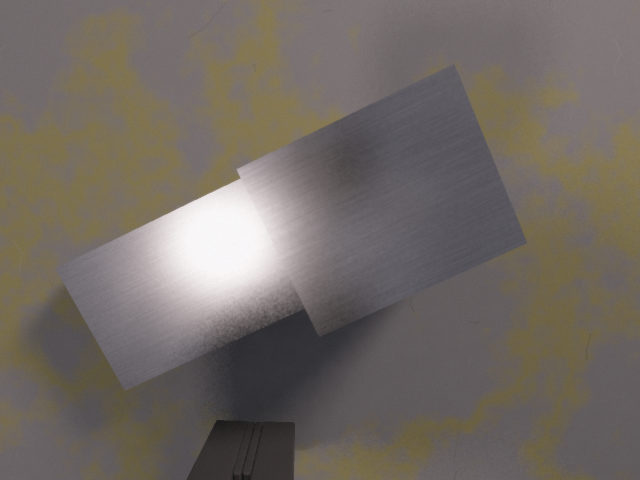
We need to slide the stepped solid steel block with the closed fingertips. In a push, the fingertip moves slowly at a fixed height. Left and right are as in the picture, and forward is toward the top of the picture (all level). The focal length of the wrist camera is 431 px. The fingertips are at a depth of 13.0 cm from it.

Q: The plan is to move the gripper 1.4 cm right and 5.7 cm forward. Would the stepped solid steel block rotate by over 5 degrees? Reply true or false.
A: true
